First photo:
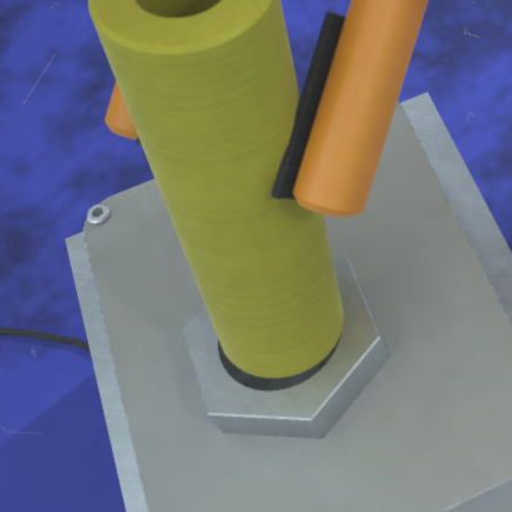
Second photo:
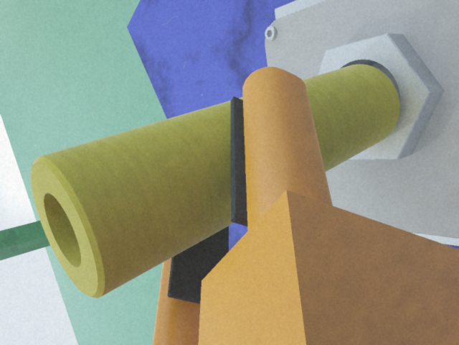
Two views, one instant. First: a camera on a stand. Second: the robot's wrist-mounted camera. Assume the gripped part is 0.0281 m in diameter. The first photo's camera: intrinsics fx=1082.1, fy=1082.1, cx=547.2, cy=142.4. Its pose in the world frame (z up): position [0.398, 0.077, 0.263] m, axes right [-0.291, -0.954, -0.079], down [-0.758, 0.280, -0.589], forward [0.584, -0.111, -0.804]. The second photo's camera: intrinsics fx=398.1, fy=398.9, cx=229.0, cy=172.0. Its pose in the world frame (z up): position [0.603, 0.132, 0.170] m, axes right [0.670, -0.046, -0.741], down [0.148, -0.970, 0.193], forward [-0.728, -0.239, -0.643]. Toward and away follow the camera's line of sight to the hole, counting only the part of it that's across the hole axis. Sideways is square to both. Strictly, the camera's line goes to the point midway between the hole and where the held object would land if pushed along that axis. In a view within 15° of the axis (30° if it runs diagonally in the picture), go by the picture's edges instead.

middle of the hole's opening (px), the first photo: (280, 331)
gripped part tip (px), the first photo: (281, 322)
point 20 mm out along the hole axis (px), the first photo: (254, 290)
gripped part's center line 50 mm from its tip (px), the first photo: (243, 193)
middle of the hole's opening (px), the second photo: (359, 102)
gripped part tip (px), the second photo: (359, 106)
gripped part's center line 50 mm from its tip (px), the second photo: (261, 146)
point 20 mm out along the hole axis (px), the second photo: (326, 107)
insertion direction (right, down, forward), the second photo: [0.74, -0.19, 0.64]
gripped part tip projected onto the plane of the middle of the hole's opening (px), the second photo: (362, 105)
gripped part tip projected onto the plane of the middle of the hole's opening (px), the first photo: (284, 326)

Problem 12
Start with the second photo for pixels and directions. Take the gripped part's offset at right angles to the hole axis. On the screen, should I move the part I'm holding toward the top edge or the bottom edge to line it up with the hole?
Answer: top

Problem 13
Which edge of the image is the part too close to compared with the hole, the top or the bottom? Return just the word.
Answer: bottom

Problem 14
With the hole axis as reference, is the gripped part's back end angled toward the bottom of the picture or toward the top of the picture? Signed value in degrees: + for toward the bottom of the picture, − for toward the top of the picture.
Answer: +8

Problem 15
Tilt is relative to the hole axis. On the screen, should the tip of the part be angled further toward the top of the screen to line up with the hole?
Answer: No

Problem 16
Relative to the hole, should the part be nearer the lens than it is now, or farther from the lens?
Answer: Farther

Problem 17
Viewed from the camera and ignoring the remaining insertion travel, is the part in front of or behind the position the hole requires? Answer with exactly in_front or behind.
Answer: in_front

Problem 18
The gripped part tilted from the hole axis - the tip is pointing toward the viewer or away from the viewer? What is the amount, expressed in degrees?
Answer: toward, 1°
